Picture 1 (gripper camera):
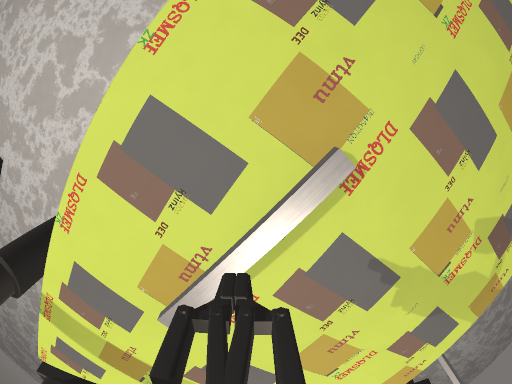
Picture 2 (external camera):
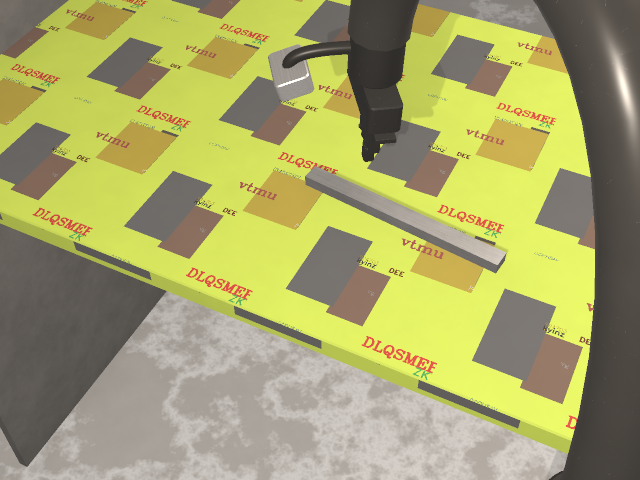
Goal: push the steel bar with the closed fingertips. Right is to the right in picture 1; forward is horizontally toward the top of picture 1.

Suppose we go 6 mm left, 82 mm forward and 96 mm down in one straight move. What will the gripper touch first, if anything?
Nothing
